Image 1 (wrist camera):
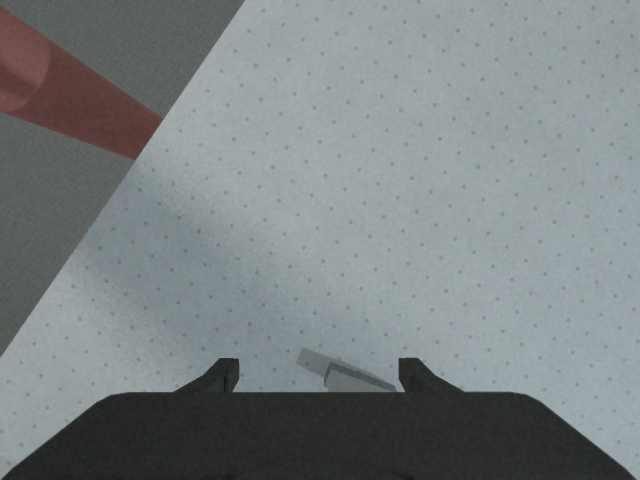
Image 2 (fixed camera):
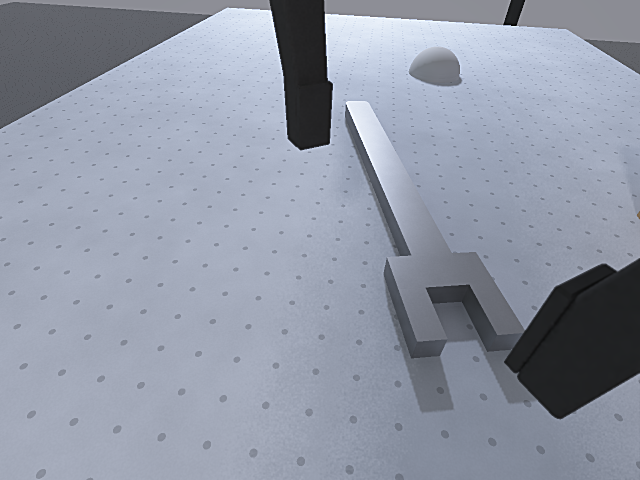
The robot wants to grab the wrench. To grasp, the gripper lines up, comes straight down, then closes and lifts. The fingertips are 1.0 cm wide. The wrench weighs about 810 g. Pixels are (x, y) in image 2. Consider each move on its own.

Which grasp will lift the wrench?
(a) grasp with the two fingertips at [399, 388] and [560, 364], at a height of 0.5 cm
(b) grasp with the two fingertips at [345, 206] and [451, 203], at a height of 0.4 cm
(b)

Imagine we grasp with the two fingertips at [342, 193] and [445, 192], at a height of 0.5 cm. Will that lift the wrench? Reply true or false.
true

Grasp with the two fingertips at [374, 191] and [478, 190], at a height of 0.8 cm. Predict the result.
It's held firmly, and lifts cleanly.

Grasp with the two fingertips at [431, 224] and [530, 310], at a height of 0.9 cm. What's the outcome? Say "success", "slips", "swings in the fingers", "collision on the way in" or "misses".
collision on the way in

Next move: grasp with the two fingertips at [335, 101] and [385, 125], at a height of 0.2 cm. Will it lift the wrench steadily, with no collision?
No

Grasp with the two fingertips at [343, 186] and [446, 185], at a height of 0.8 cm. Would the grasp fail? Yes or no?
No
